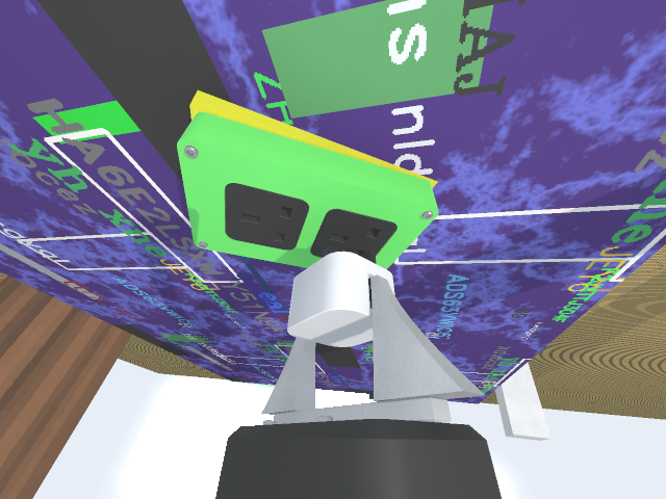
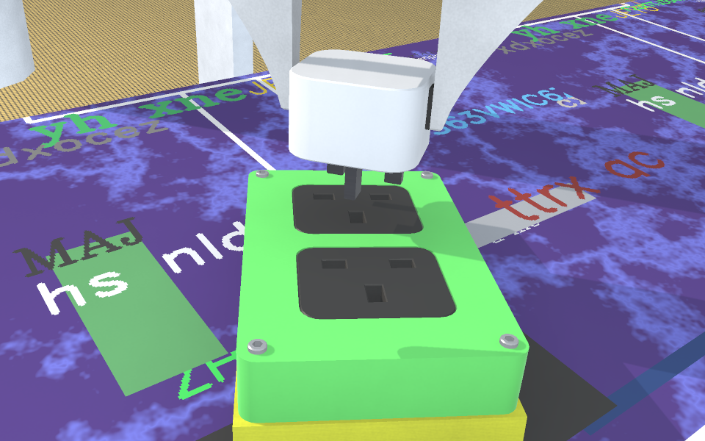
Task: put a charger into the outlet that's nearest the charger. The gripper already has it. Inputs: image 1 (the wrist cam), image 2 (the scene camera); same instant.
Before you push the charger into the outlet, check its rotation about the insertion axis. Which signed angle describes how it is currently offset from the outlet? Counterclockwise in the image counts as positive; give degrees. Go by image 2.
-22°
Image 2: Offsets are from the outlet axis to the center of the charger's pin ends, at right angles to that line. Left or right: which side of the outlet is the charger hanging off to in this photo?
right
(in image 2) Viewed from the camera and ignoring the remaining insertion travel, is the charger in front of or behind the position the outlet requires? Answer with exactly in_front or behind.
in_front
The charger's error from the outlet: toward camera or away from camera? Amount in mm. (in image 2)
Toward camera, 5.3 mm.
